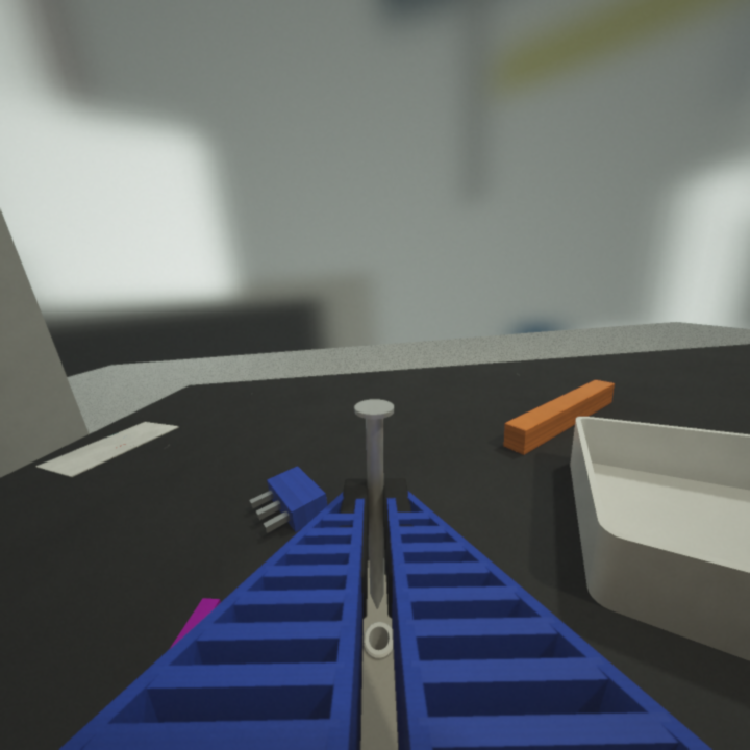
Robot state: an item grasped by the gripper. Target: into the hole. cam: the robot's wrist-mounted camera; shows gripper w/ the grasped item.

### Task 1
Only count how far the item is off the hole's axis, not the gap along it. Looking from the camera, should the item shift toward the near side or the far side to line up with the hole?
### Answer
Near side
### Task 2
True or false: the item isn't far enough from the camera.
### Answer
False
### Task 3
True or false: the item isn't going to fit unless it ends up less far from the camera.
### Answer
True
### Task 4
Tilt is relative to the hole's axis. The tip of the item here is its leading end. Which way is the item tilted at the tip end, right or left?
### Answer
Left
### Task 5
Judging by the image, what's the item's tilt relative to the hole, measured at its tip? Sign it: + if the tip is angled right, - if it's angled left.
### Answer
-4°
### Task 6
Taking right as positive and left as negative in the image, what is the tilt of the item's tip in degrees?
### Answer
-4°
